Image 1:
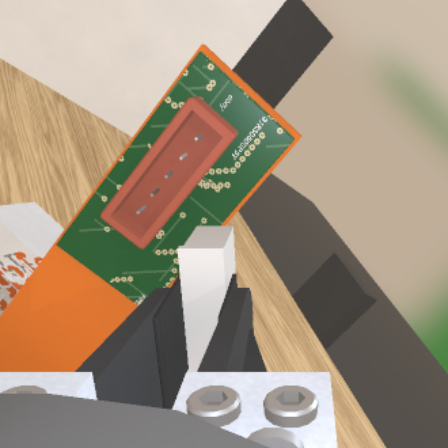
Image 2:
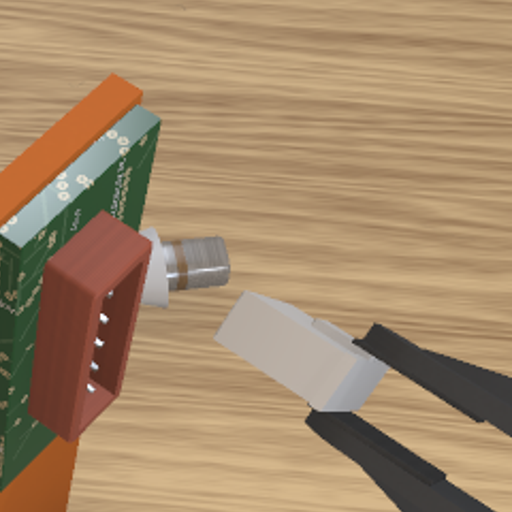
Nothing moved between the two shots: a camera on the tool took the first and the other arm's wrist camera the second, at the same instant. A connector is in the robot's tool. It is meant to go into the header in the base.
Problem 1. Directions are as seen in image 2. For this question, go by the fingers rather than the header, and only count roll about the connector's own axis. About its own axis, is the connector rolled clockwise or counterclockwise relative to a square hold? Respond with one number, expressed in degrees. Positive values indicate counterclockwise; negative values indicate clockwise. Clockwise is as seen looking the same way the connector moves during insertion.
0
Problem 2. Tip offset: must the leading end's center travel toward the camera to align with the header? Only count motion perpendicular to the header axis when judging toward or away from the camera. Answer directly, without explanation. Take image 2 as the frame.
Yes
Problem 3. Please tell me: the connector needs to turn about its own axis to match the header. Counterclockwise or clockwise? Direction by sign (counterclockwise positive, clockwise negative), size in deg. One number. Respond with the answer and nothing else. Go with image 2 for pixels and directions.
-42
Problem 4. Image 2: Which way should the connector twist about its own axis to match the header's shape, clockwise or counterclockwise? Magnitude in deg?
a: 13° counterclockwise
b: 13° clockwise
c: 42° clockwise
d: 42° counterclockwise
c
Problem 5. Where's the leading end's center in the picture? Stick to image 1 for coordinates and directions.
[219, 291]
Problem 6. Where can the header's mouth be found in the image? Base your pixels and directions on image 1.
[164, 177]
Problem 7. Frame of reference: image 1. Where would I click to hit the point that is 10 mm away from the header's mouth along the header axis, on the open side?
[154, 185]
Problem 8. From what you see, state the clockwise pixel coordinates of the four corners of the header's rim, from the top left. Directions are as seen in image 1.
[191, 109], [223, 137], [140, 240], [109, 216]
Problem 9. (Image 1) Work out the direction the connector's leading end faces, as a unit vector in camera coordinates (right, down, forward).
[0.00, -0.39, 0.92]
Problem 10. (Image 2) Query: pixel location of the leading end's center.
[253, 319]
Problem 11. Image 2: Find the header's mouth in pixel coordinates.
[109, 351]
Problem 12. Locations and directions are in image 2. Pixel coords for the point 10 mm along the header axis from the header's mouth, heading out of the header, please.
[162, 387]
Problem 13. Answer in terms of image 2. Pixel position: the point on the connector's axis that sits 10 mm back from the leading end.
[304, 353]
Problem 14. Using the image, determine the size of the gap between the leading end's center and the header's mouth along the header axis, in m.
0.0098
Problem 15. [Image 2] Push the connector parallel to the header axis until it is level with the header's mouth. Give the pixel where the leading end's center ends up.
[204, 287]
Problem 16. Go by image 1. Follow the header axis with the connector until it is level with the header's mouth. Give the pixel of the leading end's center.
[224, 277]
